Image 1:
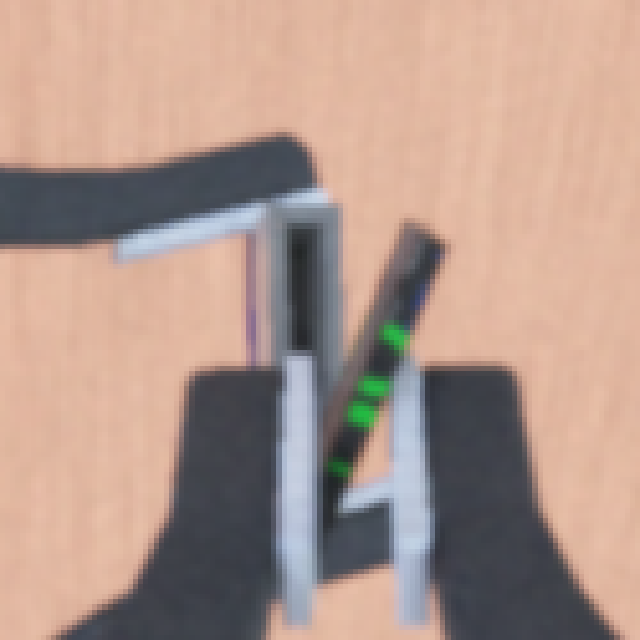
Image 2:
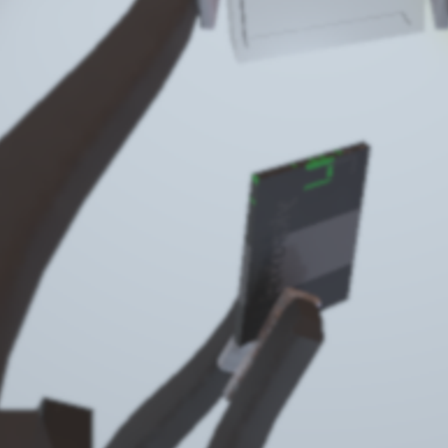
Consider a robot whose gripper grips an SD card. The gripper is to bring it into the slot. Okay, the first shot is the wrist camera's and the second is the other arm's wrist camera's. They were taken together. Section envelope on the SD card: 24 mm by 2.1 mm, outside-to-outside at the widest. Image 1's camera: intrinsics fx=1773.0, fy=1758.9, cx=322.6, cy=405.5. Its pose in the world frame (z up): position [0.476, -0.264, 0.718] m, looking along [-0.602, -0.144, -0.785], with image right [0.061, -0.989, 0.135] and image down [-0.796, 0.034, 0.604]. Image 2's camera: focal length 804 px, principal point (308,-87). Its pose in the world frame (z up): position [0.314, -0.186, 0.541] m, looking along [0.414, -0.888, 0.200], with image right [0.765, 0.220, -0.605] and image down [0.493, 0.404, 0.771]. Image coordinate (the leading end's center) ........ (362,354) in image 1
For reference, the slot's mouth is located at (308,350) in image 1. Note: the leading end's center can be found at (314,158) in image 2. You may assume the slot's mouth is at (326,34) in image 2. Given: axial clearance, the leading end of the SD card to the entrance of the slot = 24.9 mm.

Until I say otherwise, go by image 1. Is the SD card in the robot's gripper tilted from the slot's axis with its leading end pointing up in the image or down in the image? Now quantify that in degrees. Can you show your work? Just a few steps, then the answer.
Leading end at (362,354)
30 mm back along its center line: (365,404)
If it were straight, that would be at (435,317)
The difference has a component of 87.2 px down in the image
At about 14.8 px/mm, that's 87.2 / 14.8 = 5.9 mm
Its tail end leans asin(5.9 / 30) = 11° that way, so its leading end points up in the image
So: Up, 11°
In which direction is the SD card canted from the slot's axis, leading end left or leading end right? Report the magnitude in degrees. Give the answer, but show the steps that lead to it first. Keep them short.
Leading end at (362,354)
30 mm back along its center line: (365,404)
If it were straight, that would be at (435,317)
The difference has a component of 68.1 px left
At about 14.72 px/mm, that's 68.1 / 14.72 = 4.6 mm
Its tail end leans asin(4.6 / 30) = 9° that way, so its leading end points right
So: Right, 9°
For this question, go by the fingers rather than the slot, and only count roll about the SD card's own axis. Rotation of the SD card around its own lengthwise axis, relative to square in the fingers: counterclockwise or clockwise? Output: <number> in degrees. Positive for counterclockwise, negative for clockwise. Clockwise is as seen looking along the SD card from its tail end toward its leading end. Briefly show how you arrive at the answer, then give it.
Across its leading end, its midline runs from (350,350) to (373,359)
Square in the fingers, that would run from (349,355) to (374,354)
So it's rolled about 23° clockwise
So: -23
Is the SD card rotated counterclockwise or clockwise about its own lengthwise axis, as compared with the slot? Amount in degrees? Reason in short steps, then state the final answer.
Across its leading end, its midline runs from (350,350) to (373,359)
Matched to the slot, that would run from (349,355) to (374,354)
So it's rolled about 23° clockwise
So: Clockwise, 23°
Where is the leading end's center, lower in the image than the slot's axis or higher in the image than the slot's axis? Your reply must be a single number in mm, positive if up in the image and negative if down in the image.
-2.6
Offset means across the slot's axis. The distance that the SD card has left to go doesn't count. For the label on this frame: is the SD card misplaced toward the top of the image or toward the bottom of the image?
Bottom
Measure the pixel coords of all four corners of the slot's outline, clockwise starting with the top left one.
(287,221), (323,221), (329,480), (292,480)
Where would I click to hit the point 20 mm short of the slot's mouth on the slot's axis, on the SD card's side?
(339,330)
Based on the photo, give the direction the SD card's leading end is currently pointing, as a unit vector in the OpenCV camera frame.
[0.01, -0.14, 0.99]
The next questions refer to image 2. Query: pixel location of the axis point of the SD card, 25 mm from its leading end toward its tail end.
(297,286)
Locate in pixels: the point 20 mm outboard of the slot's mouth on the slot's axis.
(330,136)
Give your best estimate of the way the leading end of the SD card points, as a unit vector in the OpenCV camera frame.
[0.11, -0.97, -0.23]
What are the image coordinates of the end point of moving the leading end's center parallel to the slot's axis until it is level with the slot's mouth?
(308,33)
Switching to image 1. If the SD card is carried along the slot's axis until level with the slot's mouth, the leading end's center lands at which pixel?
(320,376)
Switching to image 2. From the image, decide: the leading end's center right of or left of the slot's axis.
Left
